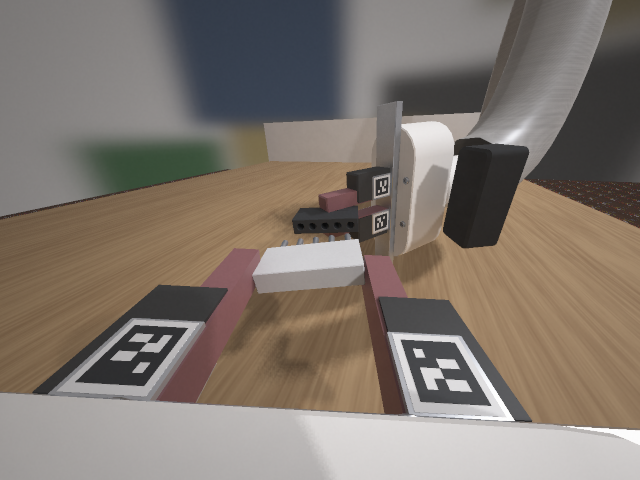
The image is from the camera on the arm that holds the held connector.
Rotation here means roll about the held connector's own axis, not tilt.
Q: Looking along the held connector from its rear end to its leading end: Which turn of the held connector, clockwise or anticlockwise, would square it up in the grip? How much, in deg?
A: Clockwise, 10°

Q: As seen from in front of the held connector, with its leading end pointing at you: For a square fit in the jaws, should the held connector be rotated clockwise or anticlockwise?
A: Anticlockwise

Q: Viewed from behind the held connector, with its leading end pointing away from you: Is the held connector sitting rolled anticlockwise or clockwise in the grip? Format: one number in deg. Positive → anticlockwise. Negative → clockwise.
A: 10
